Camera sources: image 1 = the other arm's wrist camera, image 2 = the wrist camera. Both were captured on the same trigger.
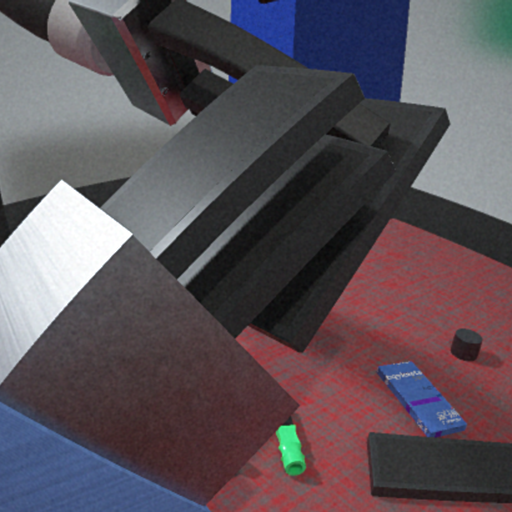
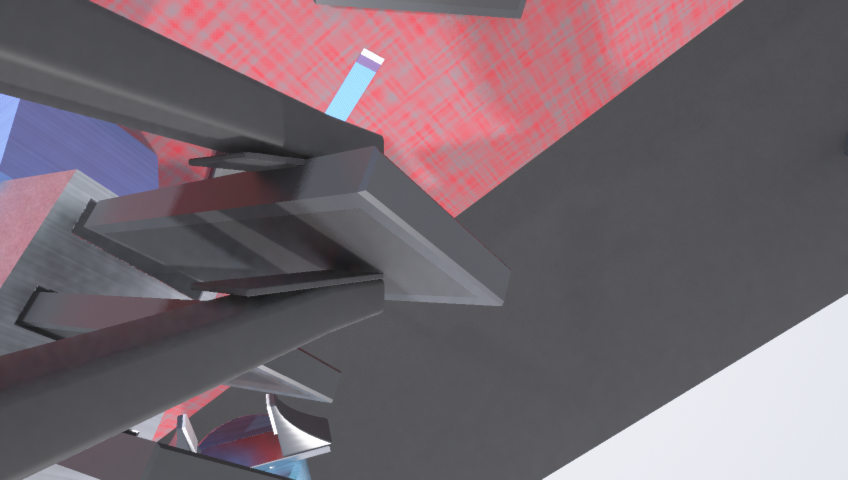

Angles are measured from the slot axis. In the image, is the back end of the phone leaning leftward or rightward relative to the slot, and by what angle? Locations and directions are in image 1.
Leftward, 9°
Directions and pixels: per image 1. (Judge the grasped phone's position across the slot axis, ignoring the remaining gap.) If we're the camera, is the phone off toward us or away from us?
away from us
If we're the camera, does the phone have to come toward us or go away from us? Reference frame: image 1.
toward us
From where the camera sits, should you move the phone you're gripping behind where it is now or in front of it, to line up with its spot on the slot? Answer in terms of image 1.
In front
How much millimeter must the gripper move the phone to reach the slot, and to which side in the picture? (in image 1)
1 mm to the right
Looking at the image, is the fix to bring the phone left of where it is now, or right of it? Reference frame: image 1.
The fix is to bring it right.
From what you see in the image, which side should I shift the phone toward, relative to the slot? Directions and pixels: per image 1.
The right
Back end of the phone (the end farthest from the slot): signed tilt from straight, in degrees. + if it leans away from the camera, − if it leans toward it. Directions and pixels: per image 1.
3°
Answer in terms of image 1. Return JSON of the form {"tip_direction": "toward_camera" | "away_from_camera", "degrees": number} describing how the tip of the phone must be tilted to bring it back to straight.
{"tip_direction": "away_from_camera", "degrees": 3}
